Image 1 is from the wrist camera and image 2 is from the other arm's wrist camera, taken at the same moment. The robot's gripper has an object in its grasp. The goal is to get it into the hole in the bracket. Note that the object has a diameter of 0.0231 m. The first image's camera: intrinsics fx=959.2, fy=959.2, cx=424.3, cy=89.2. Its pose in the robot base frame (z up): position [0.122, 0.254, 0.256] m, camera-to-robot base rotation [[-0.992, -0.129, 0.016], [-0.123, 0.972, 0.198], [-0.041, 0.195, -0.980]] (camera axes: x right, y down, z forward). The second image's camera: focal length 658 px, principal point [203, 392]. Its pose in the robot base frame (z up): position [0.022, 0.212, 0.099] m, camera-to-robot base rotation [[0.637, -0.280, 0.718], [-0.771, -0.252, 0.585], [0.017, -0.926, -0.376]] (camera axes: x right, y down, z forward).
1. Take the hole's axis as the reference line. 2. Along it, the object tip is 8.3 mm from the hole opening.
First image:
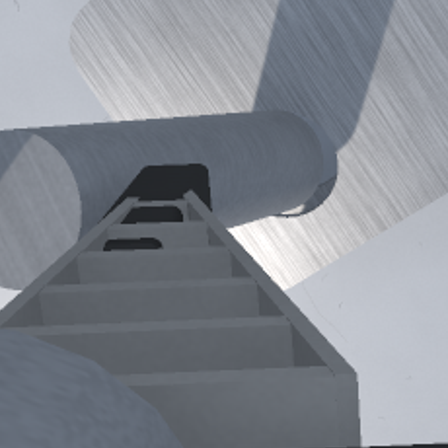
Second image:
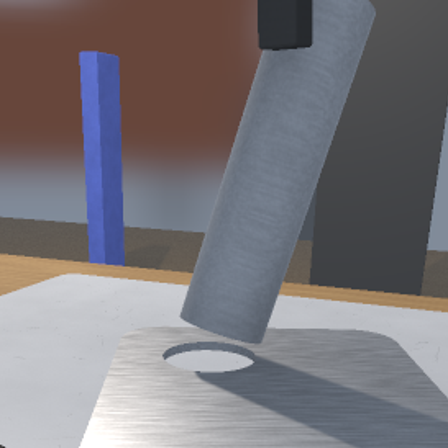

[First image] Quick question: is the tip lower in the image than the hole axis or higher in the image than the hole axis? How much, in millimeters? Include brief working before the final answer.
Tip at [276, 160], hole at [283, 165]
Gap along the axis ≈ 8.3 mm
Pushed straight in, it lands at [283, 151]
Its miss has a component of 14.0 px up in the image
Scale that way ≈ 4.12 px/mm
Offset = 14.0 / 4.12 = 3.4 mm
So: higher, 3.4 mm
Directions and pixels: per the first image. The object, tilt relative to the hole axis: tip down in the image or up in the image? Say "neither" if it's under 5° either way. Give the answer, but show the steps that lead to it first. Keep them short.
Tip at [276, 160]
50 mm back along its center line: [148, 184]
If it were straight, that would be at [221, 237]
The difference has a component of 47.0 px up in the image
At about 5.45 px/mm, that's 47.0 / 5.45 = 8.6 mm
Its tail end leans asin(8.6 / 50) = 10° that way, so its tip points down in the image
So: down
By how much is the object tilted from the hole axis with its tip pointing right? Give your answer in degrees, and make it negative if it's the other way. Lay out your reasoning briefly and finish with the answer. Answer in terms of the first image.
Tip at [276, 160]
50 mm back along its center line: [148, 184]
If it were straight, that would be at [221, 237]
The difference has a component of 75.3 px left
At about 5.63 px/mm, that's 75.3 / 5.63 = 13.4 mm
Its tail end leans asin(13.4 / 50) = 16° that way, so its tip points right
So: 16
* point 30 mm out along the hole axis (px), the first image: [256, 205]
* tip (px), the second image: [220, 329]
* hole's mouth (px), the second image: [209, 355]
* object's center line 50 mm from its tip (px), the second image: [282, 141]
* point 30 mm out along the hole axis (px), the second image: [211, 246]
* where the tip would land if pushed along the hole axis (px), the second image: [219, 358]
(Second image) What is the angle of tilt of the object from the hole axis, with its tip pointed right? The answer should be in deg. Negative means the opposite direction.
-17
